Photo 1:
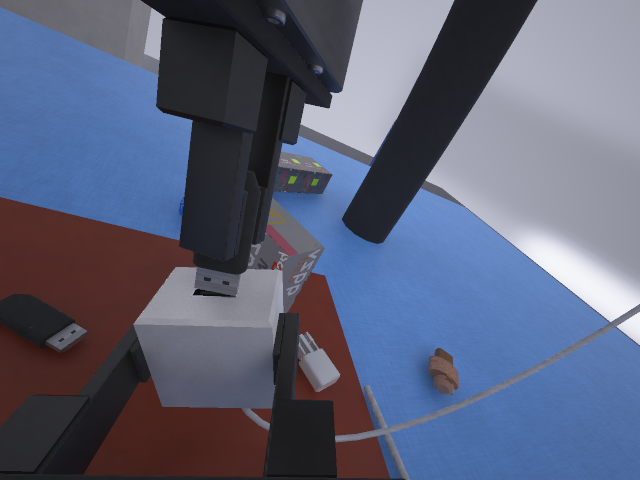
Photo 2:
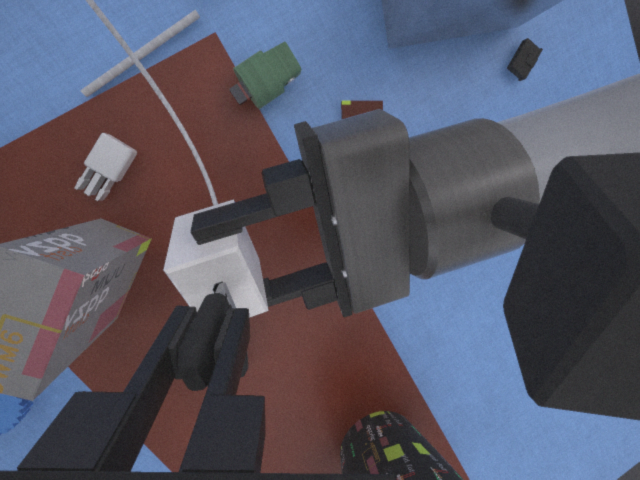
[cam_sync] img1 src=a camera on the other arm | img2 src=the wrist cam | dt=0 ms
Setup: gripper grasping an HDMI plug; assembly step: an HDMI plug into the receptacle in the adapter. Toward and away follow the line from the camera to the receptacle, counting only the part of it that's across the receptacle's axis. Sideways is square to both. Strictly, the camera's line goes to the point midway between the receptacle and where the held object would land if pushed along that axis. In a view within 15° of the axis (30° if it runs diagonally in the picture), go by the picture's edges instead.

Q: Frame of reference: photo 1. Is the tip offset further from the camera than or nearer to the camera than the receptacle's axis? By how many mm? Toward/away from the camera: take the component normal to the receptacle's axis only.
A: 2.4 mm nearer
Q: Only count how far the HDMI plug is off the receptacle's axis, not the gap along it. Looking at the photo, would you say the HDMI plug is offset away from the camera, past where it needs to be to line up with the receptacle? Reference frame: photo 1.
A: No
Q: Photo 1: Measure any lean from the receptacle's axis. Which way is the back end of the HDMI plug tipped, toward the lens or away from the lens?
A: Away from the lens
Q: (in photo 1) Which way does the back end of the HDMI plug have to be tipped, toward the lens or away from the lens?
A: Toward the lens
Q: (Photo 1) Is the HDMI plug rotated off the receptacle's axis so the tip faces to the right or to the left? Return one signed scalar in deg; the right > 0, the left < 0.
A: -14.7
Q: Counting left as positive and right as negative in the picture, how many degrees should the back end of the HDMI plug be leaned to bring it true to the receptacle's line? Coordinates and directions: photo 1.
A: 14.7°
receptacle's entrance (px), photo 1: (216,291)
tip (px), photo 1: (217,289)
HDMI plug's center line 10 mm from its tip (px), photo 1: (221,263)
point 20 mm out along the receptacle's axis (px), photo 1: (208,242)
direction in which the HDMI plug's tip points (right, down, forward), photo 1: [-0.23, 0.94, 0.27]
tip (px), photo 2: (226,295)
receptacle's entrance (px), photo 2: (222,295)
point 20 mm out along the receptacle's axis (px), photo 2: (223,330)
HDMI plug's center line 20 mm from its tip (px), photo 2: (212,328)
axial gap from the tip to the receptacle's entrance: 2.4 mm
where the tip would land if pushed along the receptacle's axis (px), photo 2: (226,291)
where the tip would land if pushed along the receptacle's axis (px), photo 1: (217,295)
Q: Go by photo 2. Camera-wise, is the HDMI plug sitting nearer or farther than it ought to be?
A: nearer
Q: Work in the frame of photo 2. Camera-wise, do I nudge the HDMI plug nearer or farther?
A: farther
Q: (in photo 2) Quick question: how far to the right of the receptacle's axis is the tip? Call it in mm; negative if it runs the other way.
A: 1.5
